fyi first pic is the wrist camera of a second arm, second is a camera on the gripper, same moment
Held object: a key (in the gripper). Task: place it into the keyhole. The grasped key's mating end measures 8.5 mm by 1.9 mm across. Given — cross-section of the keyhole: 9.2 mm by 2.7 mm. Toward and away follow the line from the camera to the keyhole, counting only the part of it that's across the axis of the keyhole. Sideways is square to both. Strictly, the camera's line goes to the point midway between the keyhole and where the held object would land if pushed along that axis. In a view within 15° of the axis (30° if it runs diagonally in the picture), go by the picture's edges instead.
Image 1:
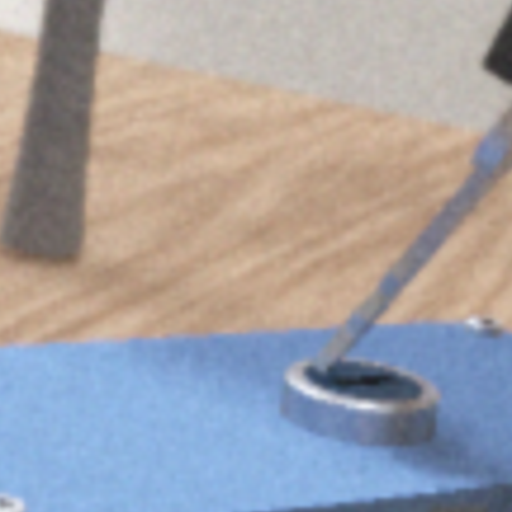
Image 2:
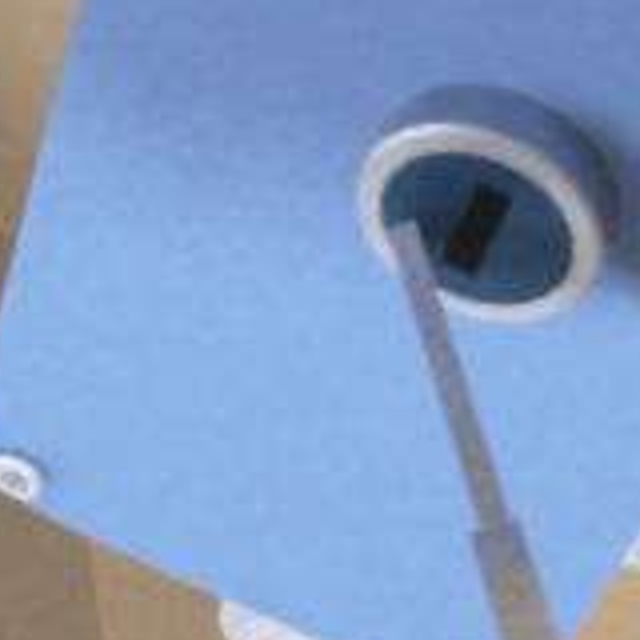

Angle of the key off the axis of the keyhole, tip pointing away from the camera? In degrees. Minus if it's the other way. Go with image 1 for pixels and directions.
14
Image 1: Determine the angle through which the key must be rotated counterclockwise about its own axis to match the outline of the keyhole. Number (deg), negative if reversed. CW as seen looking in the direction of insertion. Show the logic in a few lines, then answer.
Across its tip, its midline runs from (314, 361) to (326, 372)
Matched to the keyhole, that would run from (317, 360) to (323, 372)
So it's rolled about 32° counterclockwise
=> -32
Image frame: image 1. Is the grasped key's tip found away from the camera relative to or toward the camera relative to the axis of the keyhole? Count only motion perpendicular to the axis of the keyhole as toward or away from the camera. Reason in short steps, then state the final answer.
Image 1: tip at (320, 366), keyhole at (363, 381)
Image 2: tip at (406, 242), keyhole at (476, 230)
Let g be the gap along the axis, d the offset away from image 1's camera, and s the offset to the right in image 1
s ≈ -5.3 mm
In image 1 it looks 0.9 mm out along the axis: 0.96 g + 0.29 d = 0.9
In image 2 it looks -4.1 mm across the axis (right is positive): -0.78 d + 0.63 s = -4.1
Solving: g = 0.6 mm, d = 1.0 mm
=> away
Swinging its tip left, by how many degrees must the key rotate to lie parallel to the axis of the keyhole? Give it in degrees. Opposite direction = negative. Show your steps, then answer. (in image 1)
Tip at (320, 366)
30 mm back along its center line: (473, 189)
If it were straight, that would be at (360, 123)
The difference has a component of 122.1 px right
At about 8.67 px/mm, that's 122.1 / 8.67 = 14.1 mm
Its rear end leans asin(14.1 / 30) = 28° that way, so its tip points left
=> -28
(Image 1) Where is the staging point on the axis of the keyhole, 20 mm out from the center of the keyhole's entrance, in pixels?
(390, 220)
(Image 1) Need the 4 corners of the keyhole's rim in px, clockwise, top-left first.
(325, 380), (387, 375), (400, 382), (339, 387)
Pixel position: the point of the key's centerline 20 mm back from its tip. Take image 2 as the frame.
(467, 432)
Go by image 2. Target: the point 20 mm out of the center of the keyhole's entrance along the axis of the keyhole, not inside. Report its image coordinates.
(379, 433)
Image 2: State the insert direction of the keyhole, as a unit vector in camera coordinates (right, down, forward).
[0.26, -0.64, 0.72]
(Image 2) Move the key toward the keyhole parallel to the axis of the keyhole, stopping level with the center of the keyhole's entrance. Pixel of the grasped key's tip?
(409, 236)
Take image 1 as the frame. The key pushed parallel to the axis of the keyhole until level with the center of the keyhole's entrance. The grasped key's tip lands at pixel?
(319, 371)
